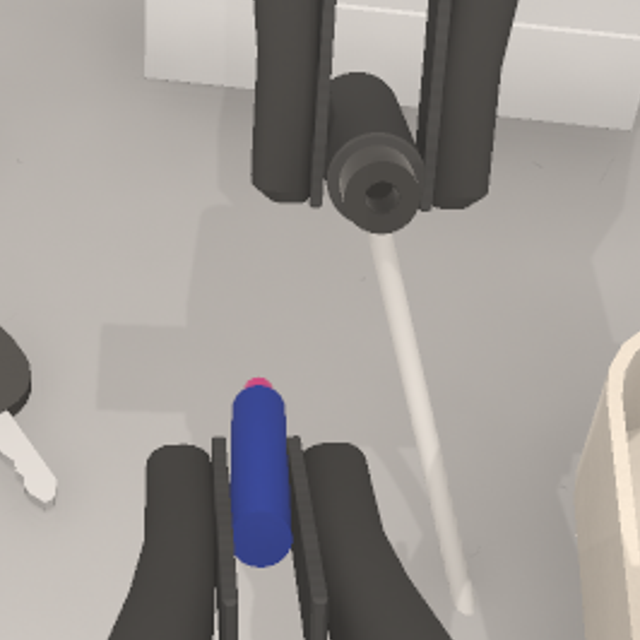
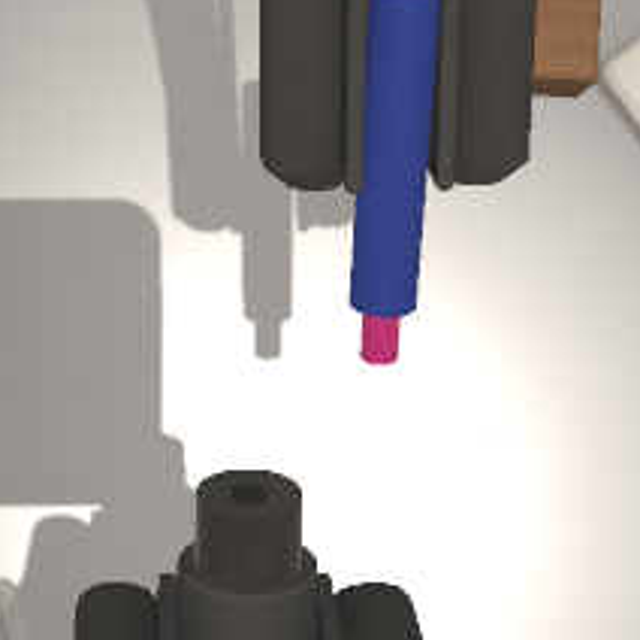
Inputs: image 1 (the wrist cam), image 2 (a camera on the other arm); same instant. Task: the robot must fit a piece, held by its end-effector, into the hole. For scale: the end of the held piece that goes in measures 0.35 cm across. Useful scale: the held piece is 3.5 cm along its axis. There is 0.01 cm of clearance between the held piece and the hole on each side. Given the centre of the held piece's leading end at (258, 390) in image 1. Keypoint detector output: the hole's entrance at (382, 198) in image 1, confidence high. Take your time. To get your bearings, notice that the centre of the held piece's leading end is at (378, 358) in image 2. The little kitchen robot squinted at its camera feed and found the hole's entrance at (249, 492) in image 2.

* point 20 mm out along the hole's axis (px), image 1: (401, 257)
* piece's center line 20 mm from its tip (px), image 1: (259, 467)
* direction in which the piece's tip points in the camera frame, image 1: [0.00, -0.30, 0.95]
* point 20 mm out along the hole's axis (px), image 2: (254, 267)
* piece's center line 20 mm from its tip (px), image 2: (393, 153)
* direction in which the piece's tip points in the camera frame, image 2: [-0.02, 0.93, 0.37]
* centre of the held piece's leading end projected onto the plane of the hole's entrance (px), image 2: (378, 370)
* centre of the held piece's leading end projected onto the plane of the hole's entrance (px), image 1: (258, 386)
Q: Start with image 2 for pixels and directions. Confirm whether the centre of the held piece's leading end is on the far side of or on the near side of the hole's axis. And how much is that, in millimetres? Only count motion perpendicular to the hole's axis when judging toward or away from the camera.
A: far side, 25.3 mm
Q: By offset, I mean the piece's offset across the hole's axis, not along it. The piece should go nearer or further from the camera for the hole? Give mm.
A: Nearer, 25.3 mm.
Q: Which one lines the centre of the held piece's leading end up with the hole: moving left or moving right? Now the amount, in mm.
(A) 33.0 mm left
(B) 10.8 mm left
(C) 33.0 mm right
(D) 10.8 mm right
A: B
